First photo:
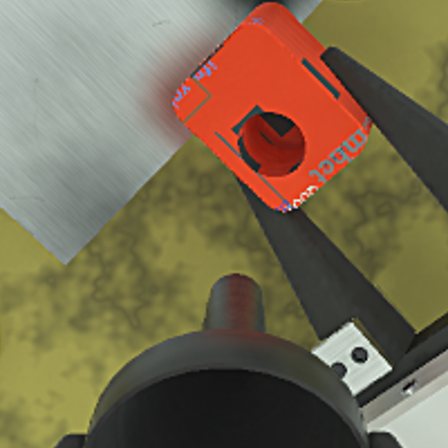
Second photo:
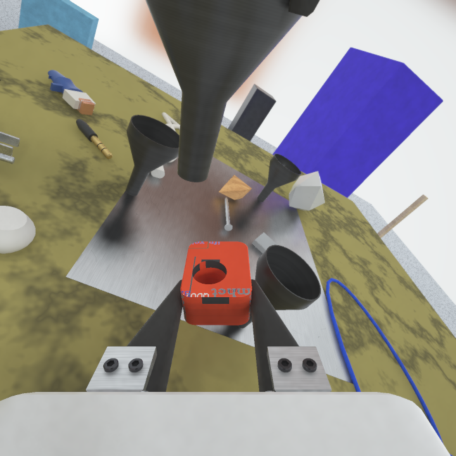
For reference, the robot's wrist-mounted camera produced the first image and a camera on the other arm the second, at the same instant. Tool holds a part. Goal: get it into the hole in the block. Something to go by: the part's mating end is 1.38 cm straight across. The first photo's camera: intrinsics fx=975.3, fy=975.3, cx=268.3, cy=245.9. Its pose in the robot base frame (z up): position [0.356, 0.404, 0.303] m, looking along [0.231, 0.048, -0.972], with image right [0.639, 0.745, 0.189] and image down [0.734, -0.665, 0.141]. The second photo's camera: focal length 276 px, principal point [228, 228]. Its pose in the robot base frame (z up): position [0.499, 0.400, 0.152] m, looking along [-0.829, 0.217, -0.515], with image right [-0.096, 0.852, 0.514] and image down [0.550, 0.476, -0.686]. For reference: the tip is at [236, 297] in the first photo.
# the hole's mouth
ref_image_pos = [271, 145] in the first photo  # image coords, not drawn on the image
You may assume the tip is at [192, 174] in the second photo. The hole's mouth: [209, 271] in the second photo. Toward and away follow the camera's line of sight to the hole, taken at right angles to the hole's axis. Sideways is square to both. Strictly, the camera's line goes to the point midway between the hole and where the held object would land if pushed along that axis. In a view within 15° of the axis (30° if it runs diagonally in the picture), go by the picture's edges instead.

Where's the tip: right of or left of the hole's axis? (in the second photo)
Left
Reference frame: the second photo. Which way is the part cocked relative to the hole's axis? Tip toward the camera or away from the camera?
Away
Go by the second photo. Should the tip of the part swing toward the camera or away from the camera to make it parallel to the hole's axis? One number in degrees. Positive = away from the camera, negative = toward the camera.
-8
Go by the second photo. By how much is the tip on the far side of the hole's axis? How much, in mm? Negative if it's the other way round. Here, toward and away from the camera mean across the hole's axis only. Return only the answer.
-11
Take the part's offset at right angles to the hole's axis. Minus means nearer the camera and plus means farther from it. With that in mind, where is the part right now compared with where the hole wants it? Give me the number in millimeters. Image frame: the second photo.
-11 mm
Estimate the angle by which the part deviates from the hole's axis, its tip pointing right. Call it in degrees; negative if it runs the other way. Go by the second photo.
-12
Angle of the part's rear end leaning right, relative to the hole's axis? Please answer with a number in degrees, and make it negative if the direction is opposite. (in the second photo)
+12
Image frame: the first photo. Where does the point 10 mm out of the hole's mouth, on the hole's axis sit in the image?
[262, 160]
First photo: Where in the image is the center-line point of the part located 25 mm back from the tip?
[232, 358]
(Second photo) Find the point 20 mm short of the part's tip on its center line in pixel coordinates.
[201, 119]
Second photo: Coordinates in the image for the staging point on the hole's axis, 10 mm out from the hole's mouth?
[208, 256]
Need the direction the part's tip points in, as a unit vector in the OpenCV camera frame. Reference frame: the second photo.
[-0.22, 0.75, 0.63]
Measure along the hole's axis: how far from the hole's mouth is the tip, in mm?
58 mm
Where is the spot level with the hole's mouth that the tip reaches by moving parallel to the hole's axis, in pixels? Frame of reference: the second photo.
[201, 287]
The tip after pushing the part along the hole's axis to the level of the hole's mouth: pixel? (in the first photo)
[292, 183]
